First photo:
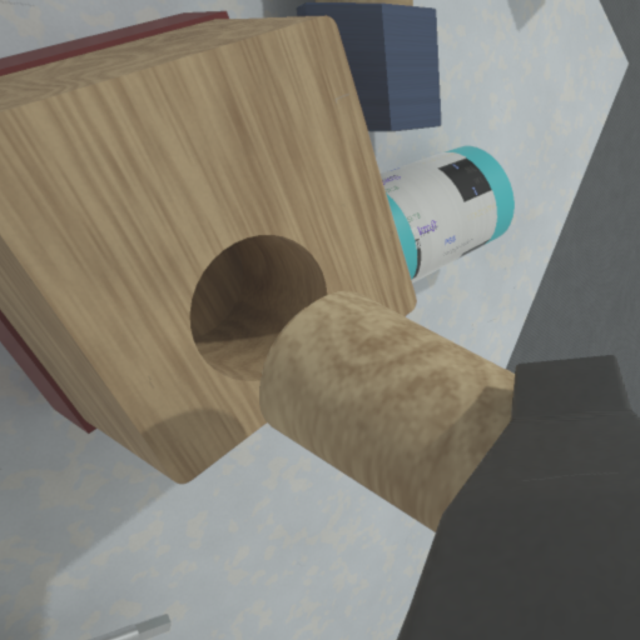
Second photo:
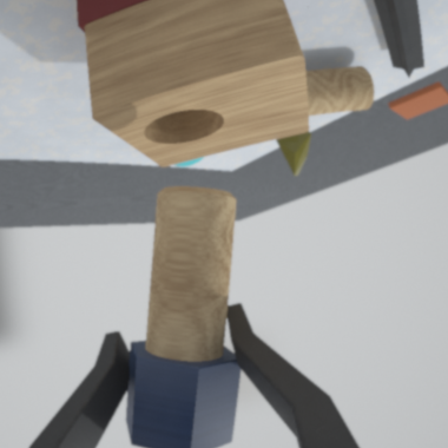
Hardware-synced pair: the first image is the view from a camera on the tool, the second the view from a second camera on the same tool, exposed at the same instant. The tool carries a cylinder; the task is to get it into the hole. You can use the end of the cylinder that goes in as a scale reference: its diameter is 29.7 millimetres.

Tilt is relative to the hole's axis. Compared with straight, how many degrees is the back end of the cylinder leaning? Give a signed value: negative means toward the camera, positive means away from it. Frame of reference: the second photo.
+6°

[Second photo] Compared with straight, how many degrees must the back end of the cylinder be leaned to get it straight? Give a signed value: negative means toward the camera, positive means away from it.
-6°

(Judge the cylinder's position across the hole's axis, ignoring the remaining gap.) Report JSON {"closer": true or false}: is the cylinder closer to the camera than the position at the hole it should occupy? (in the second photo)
{"closer": true}

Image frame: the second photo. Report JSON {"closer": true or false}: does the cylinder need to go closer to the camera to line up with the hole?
{"closer": false}

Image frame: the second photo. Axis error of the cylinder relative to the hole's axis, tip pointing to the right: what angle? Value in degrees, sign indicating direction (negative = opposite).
+14

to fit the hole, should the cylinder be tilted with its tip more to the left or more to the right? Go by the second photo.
left
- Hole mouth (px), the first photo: (265, 309)
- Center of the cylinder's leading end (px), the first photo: (315, 357)
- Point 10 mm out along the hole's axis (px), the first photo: (292, 319)
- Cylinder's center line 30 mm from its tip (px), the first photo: (441, 430)
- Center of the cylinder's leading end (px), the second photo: (197, 191)
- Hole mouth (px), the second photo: (184, 127)
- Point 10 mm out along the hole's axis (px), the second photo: (188, 149)
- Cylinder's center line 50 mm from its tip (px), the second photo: (186, 323)
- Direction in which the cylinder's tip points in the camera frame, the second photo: [0.08, -1.00, 0.05]
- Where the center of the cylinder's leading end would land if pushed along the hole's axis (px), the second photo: (183, 118)
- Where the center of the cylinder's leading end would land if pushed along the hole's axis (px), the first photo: (224, 320)

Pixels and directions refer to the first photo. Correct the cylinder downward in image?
No

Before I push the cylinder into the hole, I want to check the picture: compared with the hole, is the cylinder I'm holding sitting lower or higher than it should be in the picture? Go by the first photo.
lower

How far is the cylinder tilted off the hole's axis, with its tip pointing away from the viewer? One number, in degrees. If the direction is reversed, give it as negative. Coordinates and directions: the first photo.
-14
